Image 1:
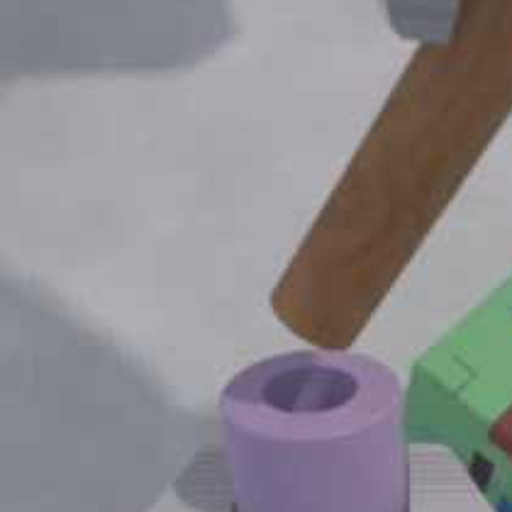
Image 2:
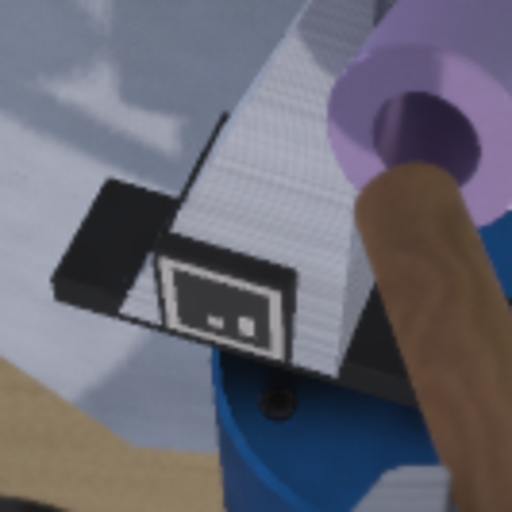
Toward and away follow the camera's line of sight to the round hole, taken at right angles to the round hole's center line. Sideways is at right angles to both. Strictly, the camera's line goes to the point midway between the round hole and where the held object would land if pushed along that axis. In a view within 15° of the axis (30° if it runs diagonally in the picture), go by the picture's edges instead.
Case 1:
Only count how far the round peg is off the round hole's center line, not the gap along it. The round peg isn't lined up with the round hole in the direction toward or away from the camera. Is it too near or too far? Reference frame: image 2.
Too far
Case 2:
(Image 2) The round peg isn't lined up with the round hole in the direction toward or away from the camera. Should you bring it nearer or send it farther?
Nearer
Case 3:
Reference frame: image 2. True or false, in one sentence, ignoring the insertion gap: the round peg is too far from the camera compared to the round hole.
True, it is too far from the camera.
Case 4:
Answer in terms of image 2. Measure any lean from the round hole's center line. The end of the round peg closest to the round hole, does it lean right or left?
It leans left.
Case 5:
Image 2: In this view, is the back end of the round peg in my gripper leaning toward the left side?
No
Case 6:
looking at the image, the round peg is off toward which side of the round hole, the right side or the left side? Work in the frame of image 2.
the right side
